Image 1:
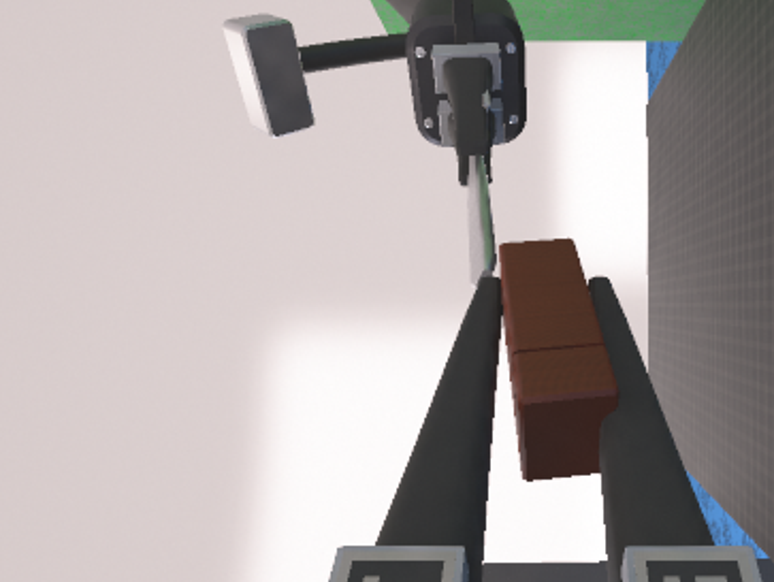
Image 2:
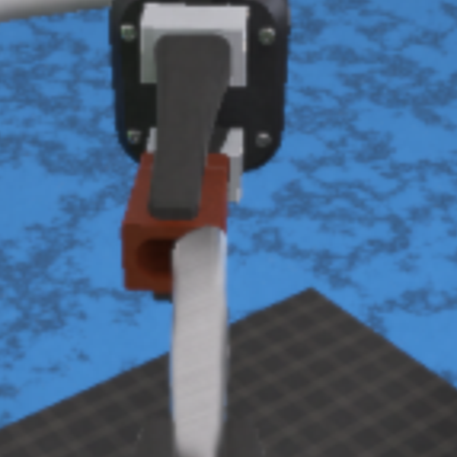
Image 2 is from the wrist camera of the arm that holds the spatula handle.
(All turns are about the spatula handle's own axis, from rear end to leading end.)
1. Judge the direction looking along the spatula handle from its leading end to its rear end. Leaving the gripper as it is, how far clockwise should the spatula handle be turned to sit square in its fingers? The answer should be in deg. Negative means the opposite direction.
-24.4
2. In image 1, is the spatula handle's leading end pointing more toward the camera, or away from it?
toward
